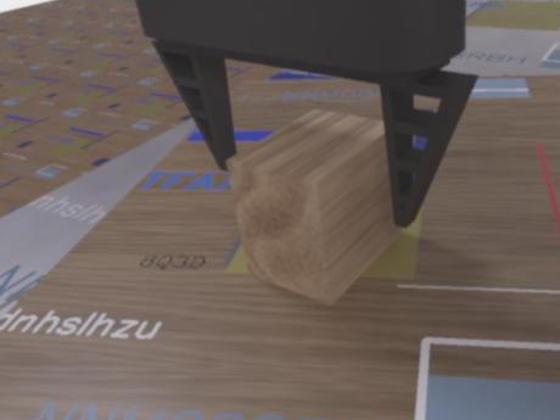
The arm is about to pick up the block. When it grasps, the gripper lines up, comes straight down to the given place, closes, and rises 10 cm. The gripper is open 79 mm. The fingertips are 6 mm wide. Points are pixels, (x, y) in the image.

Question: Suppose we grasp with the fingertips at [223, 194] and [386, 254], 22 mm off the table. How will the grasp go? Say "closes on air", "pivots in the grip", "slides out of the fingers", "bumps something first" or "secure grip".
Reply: secure grip
